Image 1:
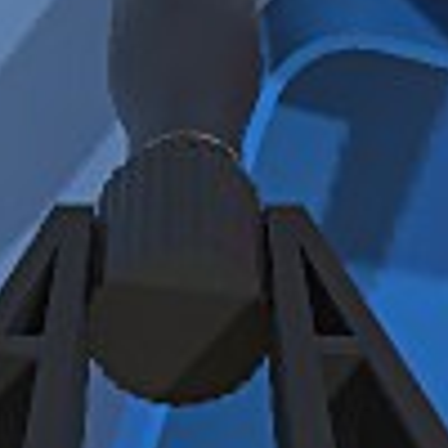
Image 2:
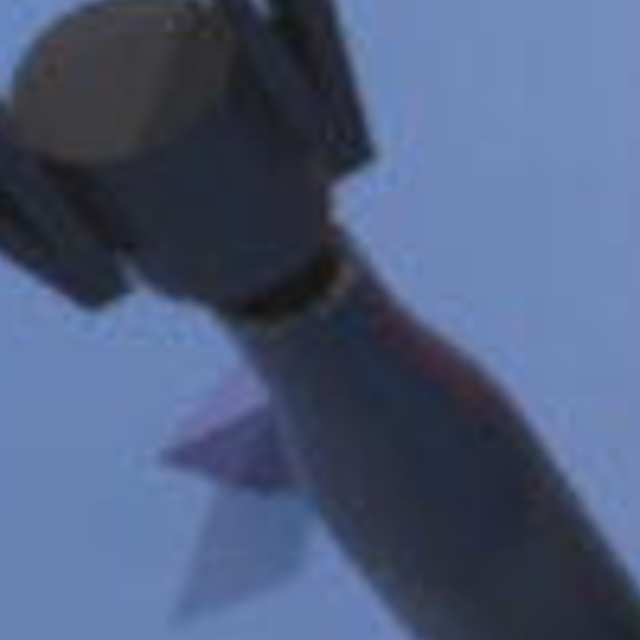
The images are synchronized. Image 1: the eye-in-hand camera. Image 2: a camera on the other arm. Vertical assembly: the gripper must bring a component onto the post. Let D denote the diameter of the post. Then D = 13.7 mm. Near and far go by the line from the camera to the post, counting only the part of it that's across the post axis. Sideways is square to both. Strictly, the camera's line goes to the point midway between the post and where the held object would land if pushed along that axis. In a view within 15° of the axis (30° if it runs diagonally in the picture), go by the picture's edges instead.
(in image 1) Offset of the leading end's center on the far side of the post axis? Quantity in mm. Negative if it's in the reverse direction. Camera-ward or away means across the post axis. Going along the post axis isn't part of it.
-0.5
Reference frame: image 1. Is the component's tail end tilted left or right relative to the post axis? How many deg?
0°
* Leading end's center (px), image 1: (179, 217)
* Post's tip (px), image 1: (186, 186)
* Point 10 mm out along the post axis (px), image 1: (186, 230)
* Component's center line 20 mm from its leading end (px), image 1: (179, 320)
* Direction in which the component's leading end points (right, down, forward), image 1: [0.00, -0.42, 0.91]
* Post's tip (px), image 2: (277, 268)
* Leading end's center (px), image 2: (230, 219)
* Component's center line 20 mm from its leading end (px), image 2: (130, 83)
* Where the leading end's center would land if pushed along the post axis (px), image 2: (266, 269)
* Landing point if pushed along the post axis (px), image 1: (179, 182)
